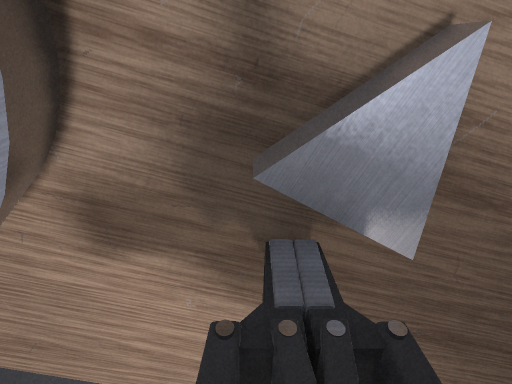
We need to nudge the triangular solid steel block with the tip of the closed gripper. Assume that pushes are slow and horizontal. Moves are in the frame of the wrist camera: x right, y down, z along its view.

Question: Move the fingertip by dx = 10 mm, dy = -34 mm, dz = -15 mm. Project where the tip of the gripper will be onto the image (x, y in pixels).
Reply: [327, 158]

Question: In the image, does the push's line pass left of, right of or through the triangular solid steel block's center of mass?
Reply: Left of it

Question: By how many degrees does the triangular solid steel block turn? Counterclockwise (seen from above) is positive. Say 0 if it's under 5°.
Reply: -19

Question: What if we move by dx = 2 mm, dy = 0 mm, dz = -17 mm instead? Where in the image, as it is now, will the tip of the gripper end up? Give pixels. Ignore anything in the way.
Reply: [305, 269]
